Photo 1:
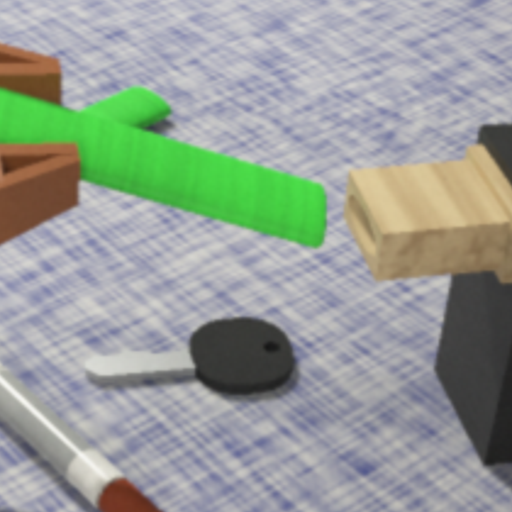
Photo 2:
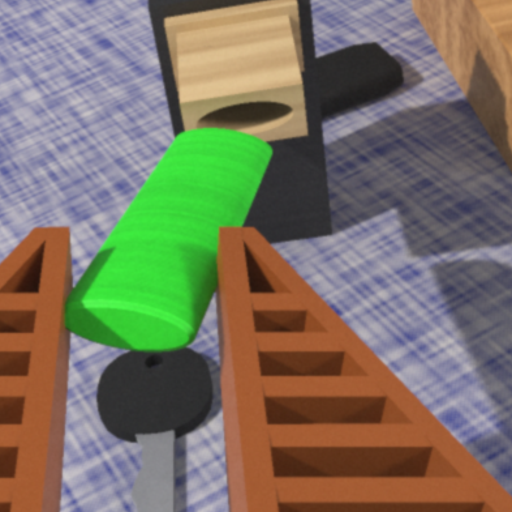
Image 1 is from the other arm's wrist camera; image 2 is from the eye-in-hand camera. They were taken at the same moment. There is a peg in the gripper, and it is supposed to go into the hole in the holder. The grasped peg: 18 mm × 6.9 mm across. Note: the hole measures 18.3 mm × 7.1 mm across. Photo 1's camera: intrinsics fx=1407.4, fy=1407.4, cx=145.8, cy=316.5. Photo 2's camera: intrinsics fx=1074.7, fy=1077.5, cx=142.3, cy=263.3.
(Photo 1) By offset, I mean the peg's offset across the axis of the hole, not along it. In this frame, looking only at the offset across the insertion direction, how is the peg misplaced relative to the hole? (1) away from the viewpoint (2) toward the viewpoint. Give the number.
1
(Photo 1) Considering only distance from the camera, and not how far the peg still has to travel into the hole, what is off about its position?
It is too far from the camera
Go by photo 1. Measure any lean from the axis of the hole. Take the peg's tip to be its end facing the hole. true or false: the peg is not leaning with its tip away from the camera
false
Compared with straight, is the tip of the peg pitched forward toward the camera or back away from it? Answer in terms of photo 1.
The tip is pitched back away from the camera.
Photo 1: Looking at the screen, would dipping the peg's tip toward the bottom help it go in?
No
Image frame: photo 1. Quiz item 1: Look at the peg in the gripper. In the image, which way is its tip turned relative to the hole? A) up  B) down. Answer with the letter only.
B
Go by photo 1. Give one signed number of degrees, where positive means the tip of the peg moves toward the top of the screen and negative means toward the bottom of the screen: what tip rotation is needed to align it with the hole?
20.9
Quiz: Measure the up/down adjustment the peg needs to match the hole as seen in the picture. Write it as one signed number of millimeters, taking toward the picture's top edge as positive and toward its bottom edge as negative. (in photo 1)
-2.3 mm
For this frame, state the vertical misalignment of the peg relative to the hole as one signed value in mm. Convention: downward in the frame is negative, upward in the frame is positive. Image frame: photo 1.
+2.3 mm
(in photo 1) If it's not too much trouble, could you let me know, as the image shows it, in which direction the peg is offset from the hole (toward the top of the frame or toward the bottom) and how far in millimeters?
Toward the top of the frame, 2.3 mm
